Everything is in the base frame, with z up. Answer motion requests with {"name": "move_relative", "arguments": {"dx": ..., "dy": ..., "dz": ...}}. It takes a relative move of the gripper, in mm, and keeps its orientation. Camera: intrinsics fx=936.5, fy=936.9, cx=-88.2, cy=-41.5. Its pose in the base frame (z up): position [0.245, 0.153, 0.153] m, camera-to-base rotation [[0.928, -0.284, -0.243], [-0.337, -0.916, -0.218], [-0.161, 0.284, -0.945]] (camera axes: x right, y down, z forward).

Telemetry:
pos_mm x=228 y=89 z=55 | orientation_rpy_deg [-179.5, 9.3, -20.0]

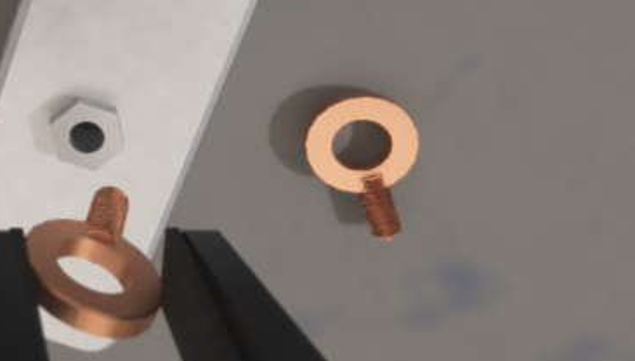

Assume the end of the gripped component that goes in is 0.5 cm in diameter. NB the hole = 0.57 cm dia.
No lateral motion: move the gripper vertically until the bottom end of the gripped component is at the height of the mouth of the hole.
{"name": "move_relative", "arguments": {"dx": 0, "dy": 0, "dz": -24}}

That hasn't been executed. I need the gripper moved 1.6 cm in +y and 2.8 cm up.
{"name": "move_relative", "arguments": {"dx": 0, "dy": 16, "dz": 28}}
